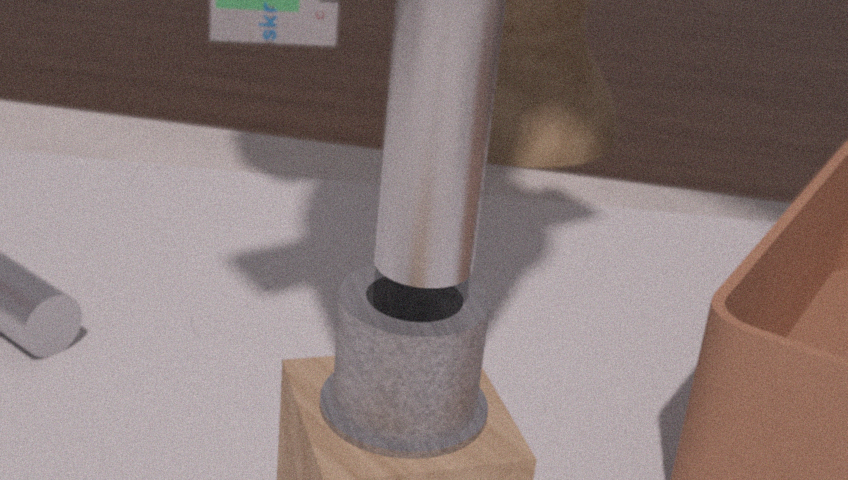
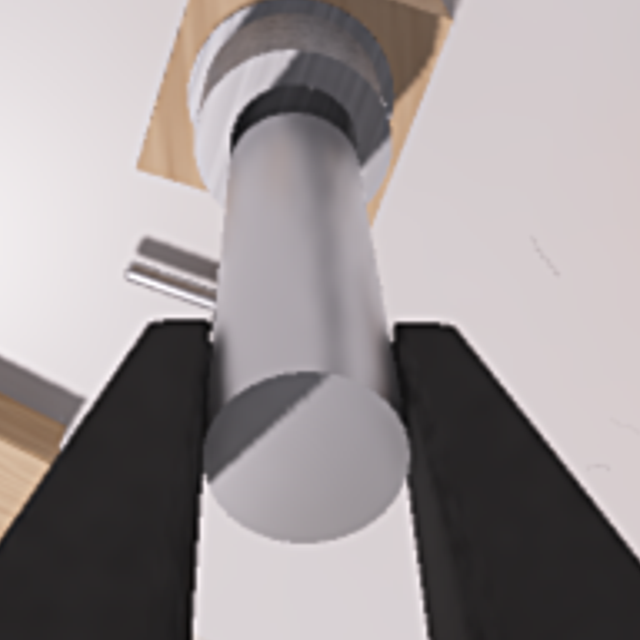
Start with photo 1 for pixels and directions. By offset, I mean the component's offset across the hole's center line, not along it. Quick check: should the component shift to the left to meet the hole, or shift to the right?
It should shift to the left.
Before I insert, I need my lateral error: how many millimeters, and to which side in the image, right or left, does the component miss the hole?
0.9 mm, right
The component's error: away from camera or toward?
Toward the camera.
